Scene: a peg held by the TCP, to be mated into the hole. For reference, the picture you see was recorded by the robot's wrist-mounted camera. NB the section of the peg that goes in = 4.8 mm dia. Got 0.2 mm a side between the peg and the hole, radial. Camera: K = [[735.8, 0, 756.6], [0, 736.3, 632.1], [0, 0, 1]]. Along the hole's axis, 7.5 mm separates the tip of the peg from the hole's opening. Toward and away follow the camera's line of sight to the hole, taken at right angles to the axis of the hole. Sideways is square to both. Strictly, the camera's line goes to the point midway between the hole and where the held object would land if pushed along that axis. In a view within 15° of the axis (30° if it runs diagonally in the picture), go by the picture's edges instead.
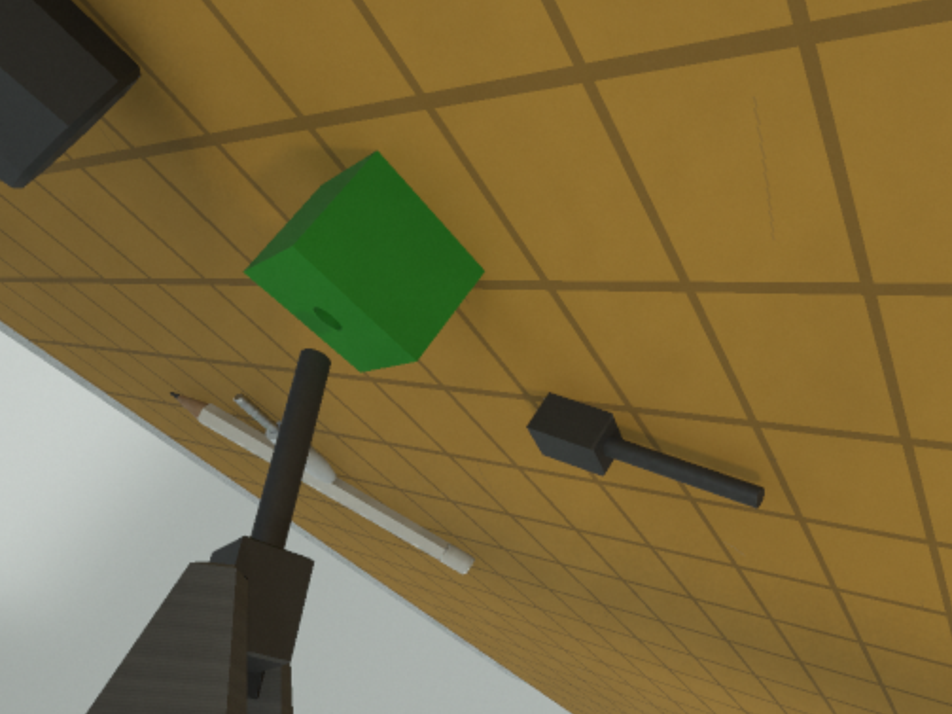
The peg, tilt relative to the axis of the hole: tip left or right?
Left
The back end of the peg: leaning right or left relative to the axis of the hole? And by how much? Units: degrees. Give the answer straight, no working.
Right, 17°
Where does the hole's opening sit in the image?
(327, 318)
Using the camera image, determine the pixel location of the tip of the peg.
(316, 357)
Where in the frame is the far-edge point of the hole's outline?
(324, 322)
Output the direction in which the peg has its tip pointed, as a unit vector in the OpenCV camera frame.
[0.02, -0.94, 0.33]
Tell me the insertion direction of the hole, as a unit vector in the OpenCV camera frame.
[0.41, -0.85, 0.31]
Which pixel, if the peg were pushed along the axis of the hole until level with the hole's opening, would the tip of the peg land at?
(341, 326)
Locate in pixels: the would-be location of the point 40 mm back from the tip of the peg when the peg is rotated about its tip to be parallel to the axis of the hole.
(162, 545)
